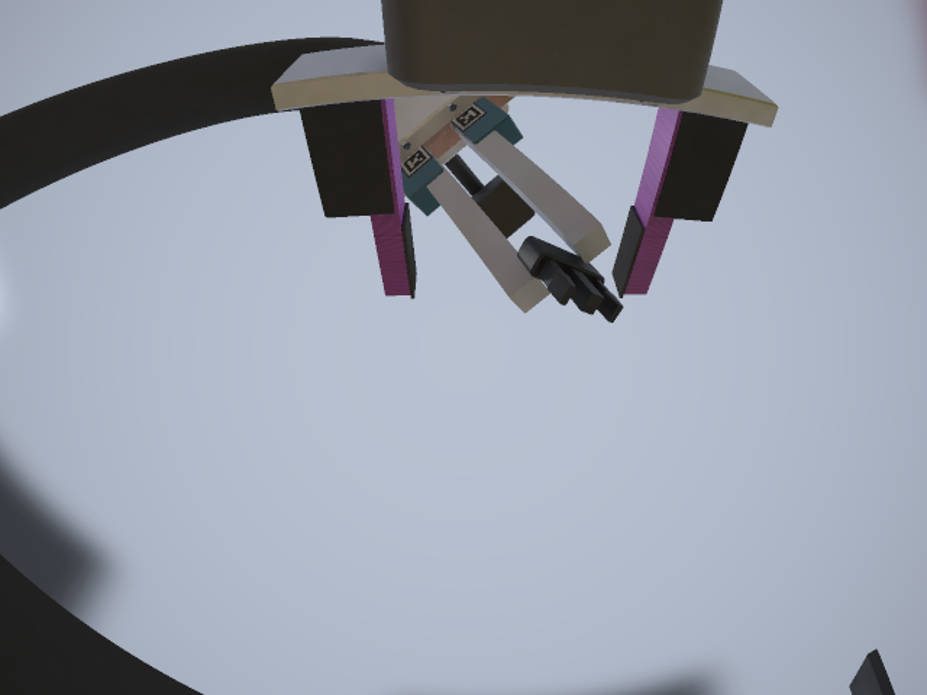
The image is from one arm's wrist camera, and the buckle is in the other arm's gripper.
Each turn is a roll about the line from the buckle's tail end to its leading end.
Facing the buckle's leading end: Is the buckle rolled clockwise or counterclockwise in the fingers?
counterclockwise

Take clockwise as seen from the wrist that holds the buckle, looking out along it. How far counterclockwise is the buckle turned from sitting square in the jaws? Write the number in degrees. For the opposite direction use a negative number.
-25
